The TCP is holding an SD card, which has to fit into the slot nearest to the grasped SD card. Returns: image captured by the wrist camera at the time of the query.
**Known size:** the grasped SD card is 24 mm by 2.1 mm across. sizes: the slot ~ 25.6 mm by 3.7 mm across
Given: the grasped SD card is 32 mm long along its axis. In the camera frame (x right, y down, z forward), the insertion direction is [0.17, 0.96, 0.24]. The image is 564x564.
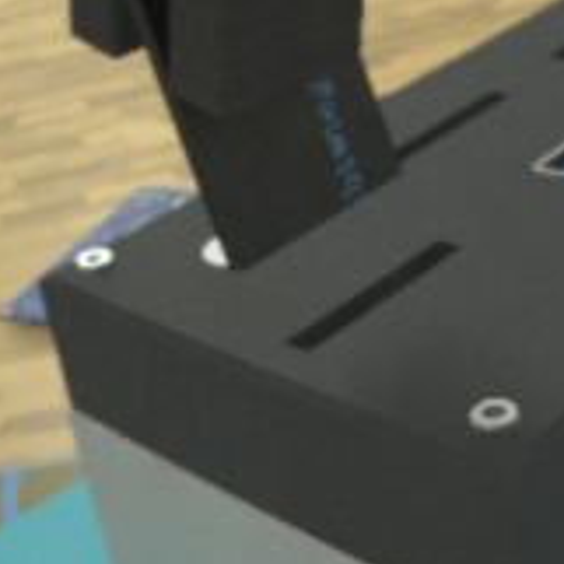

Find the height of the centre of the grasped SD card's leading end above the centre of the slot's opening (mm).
11.8 mm
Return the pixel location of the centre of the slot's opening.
[377, 293]
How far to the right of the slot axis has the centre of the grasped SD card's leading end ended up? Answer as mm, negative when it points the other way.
-4.7
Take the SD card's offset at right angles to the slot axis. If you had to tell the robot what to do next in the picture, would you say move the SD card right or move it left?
I'd say move it right.
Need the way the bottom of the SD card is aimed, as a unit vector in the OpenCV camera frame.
[0.35, 0.94, 0.04]
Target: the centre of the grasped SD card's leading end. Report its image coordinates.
[321, 221]
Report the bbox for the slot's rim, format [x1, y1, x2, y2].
[282, 239, 463, 352]
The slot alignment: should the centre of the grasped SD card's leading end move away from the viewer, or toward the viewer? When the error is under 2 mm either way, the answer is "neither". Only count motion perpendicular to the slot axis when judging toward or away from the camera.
Away
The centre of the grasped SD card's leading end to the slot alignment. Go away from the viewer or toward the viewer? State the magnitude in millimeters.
Away, 4.3 mm
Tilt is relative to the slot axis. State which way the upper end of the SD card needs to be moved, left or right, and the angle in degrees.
Right, 10.8 degrees
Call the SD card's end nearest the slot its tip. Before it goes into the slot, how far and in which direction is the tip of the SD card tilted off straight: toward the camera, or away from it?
10.5° toward the camera
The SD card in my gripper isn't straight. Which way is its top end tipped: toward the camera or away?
Away from the camera.
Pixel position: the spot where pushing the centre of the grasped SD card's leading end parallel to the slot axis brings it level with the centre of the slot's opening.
[337, 319]
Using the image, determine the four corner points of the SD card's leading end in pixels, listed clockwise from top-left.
[230, 272], [390, 174], [403, 173], [243, 272]
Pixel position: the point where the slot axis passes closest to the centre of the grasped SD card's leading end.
[363, 196]
